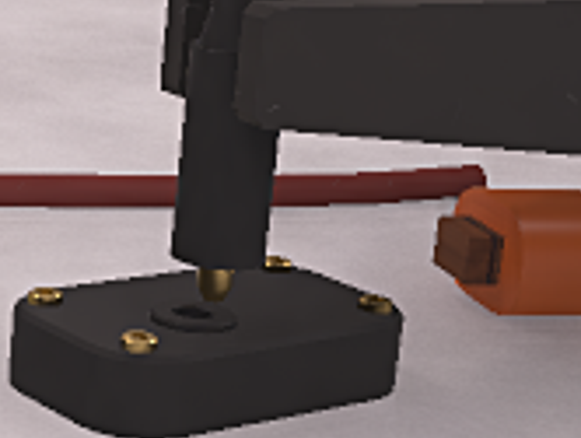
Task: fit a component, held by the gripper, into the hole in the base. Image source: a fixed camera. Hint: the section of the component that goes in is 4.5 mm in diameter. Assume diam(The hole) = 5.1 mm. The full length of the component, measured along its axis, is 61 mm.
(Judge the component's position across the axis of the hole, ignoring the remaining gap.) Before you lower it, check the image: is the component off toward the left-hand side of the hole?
No
